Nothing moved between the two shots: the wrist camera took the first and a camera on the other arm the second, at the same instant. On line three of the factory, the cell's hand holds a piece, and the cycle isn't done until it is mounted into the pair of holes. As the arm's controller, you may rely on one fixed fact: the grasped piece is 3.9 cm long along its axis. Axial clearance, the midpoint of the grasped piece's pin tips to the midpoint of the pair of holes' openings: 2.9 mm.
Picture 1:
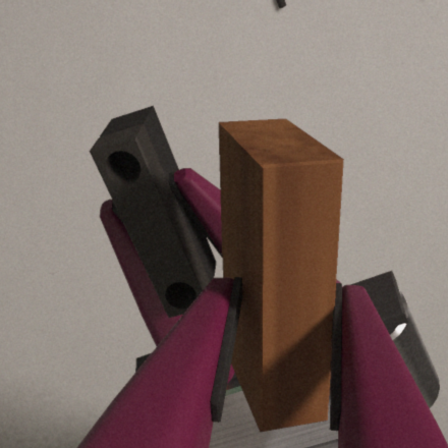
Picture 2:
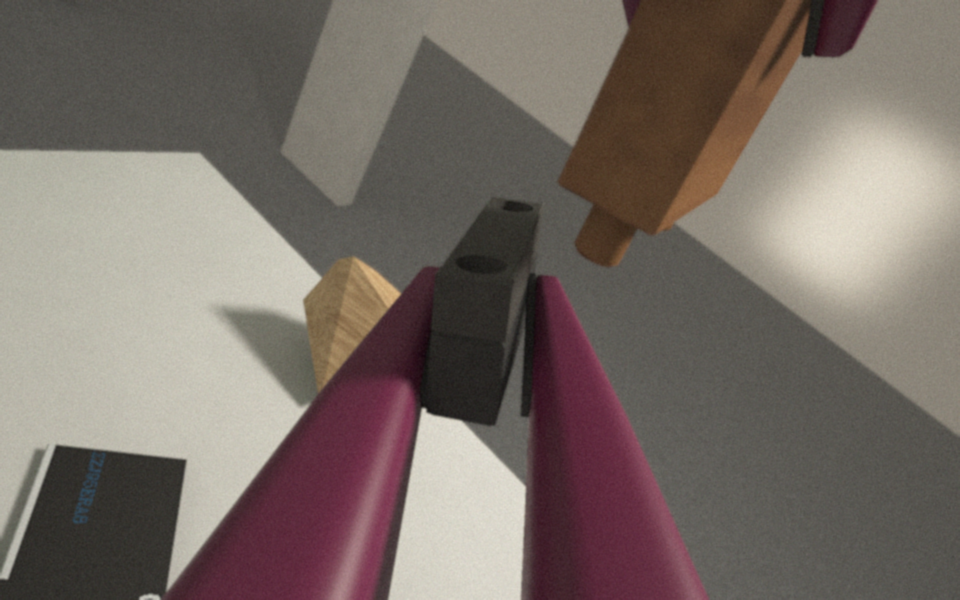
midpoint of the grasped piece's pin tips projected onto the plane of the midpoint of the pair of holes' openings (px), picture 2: (623, 255)
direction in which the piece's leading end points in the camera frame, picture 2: [-0.37, 0.82, 0.44]

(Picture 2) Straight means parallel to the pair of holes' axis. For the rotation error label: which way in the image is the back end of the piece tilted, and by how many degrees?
Right, 16.6°
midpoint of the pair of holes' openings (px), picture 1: (153, 235)

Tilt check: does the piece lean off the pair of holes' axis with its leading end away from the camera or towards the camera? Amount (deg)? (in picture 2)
0.7 degrees away
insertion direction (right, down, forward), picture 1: [0.00, -0.55, 0.83]

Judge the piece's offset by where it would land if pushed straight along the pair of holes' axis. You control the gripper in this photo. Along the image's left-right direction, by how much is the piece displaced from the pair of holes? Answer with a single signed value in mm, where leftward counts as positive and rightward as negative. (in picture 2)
-20 mm

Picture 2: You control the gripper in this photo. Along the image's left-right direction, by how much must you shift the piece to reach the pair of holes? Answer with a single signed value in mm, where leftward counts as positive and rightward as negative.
+20 mm

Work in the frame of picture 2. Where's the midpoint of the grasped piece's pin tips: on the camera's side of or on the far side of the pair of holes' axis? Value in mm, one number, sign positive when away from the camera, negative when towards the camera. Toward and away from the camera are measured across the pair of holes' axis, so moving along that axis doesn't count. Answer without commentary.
-3

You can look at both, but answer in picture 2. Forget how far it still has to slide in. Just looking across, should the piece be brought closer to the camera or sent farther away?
farther away

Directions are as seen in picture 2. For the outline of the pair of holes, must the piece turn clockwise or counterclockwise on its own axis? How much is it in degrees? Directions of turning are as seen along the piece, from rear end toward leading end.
18.2 degrees counterclockwise
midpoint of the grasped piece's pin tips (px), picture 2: (627, 237)
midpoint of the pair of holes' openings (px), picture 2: (499, 231)

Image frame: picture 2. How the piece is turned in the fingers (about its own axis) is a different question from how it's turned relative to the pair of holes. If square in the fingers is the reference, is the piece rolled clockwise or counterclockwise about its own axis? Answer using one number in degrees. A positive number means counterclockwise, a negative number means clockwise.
+1.2
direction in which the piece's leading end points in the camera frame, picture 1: [-0.27, -0.46, 0.84]
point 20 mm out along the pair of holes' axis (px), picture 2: (513, 106)
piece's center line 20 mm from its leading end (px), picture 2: (693, 115)
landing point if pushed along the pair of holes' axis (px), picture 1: (244, 222)
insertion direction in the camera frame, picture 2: [-0.10, 0.90, 0.42]
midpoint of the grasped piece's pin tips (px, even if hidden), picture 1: (243, 228)
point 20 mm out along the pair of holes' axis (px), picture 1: (138, 281)
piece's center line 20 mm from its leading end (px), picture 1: (268, 265)
